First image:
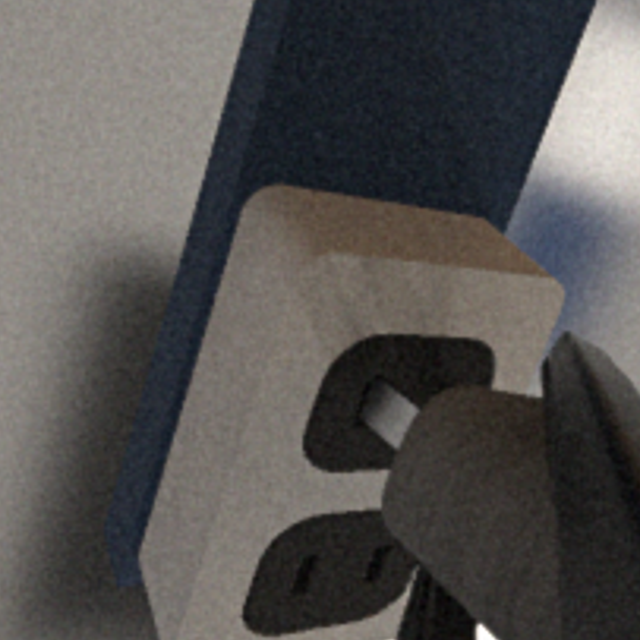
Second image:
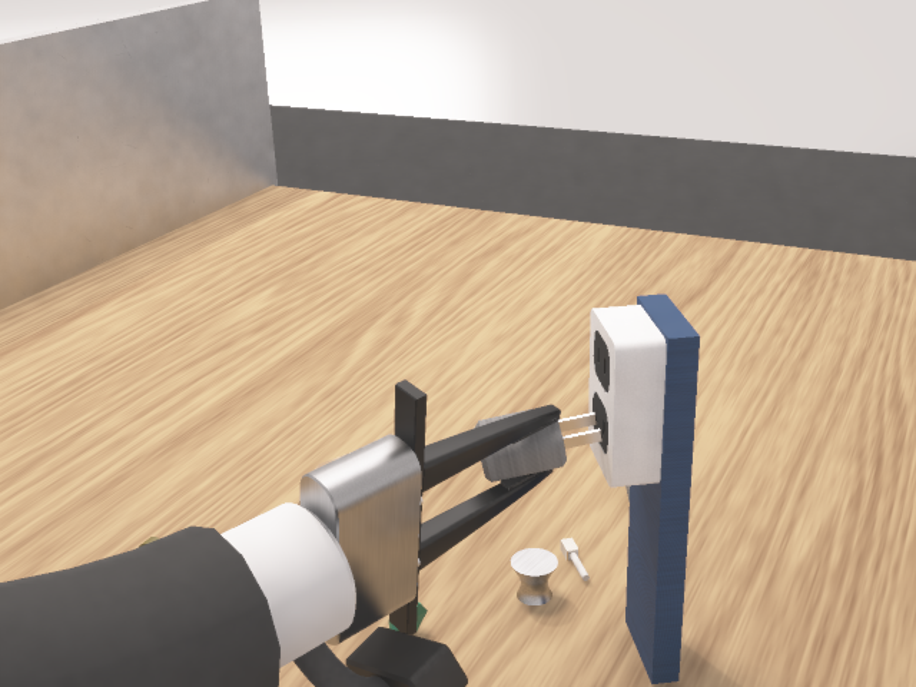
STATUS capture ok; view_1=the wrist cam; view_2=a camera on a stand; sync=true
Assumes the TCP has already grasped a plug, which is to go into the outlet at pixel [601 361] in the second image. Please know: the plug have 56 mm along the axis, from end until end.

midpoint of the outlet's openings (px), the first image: (341, 570)
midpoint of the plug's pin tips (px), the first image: (404, 399)
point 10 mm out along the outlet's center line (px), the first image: (366, 619)
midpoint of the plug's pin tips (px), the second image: (598, 426)
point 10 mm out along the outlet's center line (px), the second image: (579, 363)
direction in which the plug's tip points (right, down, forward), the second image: [0.98, -0.21, -0.03]
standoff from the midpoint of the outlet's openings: 0.9 mm
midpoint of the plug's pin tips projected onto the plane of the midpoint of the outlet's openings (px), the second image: (600, 426)
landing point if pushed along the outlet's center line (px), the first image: (402, 396)
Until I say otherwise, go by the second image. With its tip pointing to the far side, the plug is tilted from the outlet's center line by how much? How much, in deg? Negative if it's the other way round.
-8.0
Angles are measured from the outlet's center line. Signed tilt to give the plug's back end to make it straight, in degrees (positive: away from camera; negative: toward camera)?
-8.0°
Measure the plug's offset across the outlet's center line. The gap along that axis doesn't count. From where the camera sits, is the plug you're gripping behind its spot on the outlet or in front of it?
Behind
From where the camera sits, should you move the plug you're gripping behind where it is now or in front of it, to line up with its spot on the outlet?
In front
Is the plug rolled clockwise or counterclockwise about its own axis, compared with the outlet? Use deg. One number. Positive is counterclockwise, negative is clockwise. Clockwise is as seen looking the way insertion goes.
-8.7
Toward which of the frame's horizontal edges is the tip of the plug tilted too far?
Toward the top edge
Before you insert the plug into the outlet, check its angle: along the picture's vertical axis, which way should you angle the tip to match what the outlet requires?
Down
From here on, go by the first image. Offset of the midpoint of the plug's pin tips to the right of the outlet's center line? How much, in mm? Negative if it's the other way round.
20.9
